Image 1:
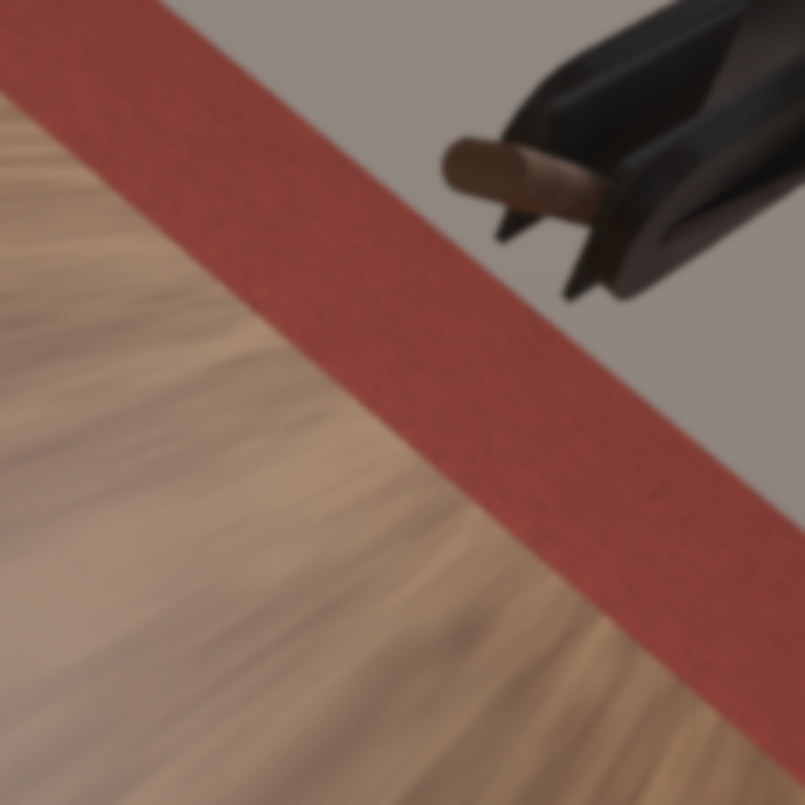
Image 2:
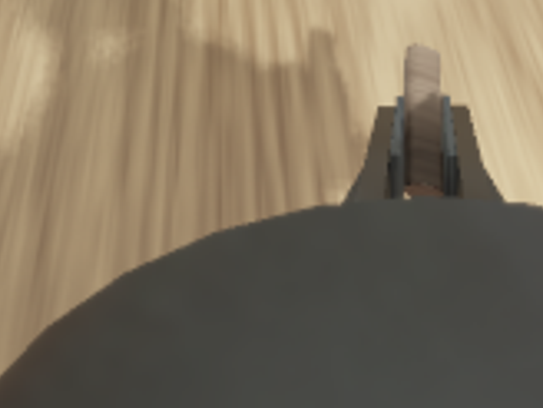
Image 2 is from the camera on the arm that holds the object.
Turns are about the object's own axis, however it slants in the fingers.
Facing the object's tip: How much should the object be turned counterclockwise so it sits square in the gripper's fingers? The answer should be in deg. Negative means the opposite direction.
-29

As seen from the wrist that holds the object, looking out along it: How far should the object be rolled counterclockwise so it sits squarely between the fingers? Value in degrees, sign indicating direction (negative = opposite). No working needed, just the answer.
29

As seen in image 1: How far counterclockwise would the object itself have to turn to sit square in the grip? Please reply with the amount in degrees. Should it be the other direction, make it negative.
-29

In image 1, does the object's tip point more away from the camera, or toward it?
Toward

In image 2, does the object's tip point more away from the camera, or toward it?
Away
